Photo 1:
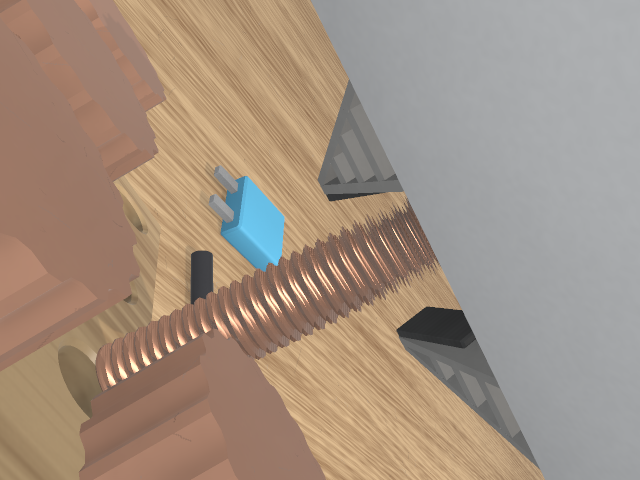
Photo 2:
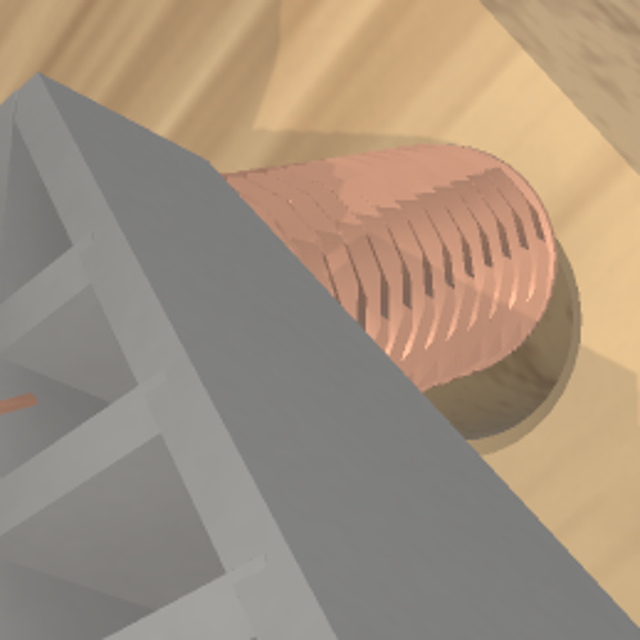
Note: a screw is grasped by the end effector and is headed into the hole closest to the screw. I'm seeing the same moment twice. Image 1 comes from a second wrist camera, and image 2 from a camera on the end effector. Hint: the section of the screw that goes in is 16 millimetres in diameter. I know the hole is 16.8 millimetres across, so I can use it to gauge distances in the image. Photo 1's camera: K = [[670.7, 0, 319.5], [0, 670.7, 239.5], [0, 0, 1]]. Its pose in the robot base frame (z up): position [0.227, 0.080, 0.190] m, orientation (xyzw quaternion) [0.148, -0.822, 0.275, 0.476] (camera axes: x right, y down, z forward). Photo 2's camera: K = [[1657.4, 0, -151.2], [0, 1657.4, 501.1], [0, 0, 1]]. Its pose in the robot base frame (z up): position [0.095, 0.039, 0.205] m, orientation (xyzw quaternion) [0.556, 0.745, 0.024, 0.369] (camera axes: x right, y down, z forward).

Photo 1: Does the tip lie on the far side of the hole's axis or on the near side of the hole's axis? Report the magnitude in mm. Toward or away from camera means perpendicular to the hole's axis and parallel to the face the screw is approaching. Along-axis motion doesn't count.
far side, 4 mm
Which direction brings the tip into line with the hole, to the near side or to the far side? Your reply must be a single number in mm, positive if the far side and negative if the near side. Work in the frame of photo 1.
-4
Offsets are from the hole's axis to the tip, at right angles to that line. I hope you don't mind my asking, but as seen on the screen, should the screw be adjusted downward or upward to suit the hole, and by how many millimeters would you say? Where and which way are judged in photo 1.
Upward, 3 mm
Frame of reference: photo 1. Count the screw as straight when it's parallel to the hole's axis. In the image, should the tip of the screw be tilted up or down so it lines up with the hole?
down
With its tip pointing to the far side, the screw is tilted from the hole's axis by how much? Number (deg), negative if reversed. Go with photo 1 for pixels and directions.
5
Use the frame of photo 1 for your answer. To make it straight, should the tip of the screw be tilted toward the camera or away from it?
The tip should be tilted 5° toward the camera.
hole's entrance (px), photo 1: [90, 381]
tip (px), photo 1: [118, 382]
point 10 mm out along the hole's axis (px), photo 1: [136, 355]
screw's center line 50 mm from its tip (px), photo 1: [349, 270]
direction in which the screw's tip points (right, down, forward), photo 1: [-0.89, 0.44, 0.12]
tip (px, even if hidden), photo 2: [445, 260]
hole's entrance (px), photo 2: [447, 322]
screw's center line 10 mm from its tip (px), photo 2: [371, 278]
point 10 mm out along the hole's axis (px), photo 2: [364, 333]
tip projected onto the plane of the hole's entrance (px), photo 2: [469, 258]
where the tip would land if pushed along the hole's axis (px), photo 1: [105, 389]
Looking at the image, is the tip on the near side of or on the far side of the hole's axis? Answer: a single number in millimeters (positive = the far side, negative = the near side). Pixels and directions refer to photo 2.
-2
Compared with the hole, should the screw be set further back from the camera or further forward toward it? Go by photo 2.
Further back
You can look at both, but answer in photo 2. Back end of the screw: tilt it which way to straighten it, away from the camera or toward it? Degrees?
Away from the camera, 5°
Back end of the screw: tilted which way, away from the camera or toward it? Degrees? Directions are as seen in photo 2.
Toward the camera, 5°
